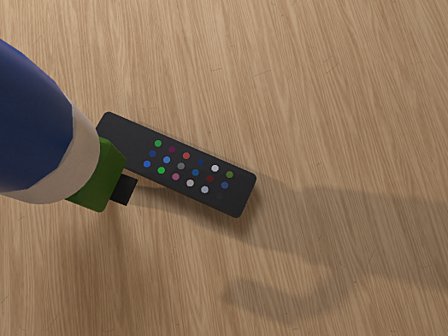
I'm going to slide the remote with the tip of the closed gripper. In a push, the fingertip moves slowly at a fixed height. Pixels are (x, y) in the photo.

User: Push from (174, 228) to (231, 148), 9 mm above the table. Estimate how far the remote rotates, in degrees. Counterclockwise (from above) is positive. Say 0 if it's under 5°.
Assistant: 40
